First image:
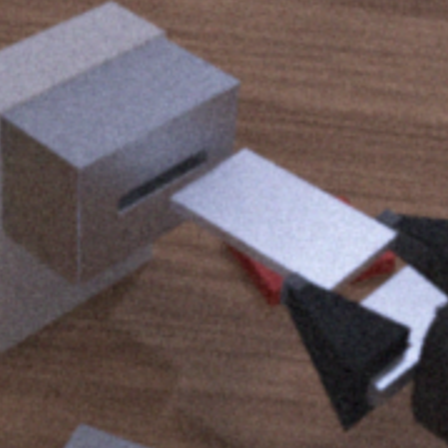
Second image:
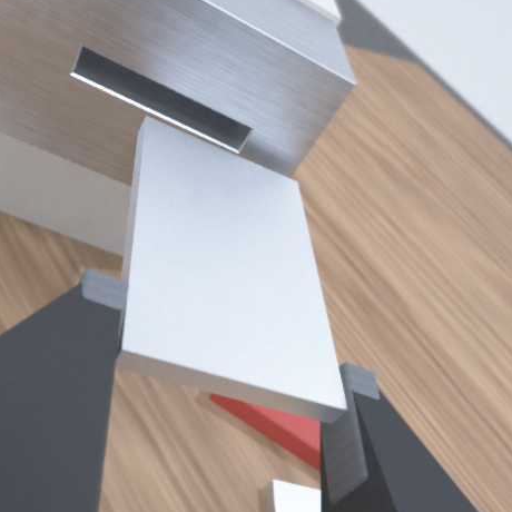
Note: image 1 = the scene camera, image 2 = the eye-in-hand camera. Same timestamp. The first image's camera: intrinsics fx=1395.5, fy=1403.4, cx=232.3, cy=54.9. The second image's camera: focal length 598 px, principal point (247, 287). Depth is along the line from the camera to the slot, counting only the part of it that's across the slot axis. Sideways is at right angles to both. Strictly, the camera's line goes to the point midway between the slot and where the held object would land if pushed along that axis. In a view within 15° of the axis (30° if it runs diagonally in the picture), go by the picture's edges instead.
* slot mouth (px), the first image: (163, 180)
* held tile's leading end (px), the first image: (208, 177)
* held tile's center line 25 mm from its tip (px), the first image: (256, 205)
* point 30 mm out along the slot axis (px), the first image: (219, 216)
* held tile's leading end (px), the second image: (221, 158)
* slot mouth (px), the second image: (165, 102)
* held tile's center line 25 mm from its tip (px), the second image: (225, 214)
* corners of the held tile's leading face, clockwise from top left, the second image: (146, 115), (297, 181), (287, 195), (138, 132)
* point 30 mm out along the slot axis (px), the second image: (155, 163)
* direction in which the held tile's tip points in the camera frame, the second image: [-0.07, -0.70, 0.71]
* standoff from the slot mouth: 6 mm
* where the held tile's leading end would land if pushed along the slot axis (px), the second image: (221, 145)
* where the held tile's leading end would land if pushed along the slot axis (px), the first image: (196, 170)
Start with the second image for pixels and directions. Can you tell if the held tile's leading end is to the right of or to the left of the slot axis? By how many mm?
16 mm right
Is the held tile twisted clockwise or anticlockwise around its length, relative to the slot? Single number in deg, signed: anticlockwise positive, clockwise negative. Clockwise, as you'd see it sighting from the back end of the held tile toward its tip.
0
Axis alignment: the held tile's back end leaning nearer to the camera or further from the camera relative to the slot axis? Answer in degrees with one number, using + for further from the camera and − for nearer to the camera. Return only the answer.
1
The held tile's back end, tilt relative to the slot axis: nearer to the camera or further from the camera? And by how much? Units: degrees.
1 degree further
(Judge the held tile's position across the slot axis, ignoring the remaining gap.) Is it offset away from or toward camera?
Away
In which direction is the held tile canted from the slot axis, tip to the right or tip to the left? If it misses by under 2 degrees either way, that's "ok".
left
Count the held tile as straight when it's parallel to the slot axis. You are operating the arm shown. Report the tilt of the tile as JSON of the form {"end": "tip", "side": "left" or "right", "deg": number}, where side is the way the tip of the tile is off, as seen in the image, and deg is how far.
{"end": "tip", "side": "left", "deg": 3}
